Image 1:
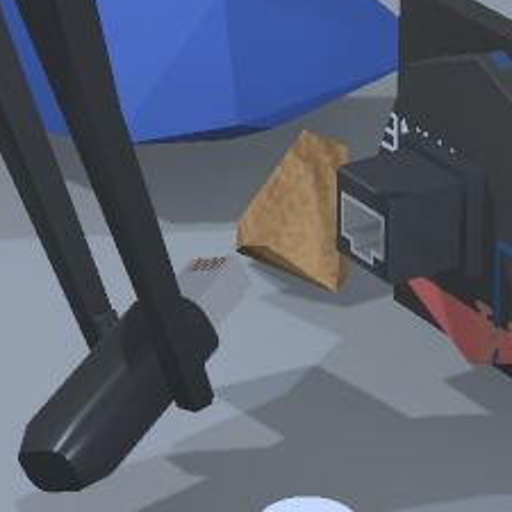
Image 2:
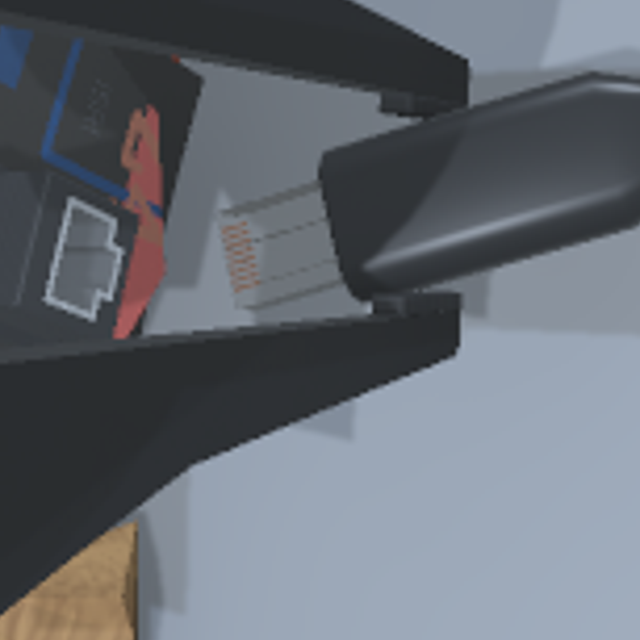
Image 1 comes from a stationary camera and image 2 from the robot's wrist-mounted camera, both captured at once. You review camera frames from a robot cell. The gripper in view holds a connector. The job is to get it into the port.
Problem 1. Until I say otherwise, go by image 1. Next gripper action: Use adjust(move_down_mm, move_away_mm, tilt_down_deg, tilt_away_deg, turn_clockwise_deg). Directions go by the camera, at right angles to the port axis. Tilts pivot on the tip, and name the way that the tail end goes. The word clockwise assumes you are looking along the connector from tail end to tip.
adjust(-0.9, -0.5, -27, 11, 19)
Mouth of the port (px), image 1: (362, 226)
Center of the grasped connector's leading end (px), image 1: (222, 271)
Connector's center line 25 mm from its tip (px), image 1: (146, 359)
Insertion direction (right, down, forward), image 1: [0.82, -0.17, 0.54]
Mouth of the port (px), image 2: (81, 259)
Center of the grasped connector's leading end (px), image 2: (235, 263)
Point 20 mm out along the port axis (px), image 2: (172, 259)
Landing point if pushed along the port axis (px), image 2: (87, 262)
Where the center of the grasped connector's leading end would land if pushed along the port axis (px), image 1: (362, 231)
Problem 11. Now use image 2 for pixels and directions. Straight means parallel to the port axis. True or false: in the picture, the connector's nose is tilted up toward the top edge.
False
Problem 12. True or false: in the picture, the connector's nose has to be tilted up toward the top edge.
True
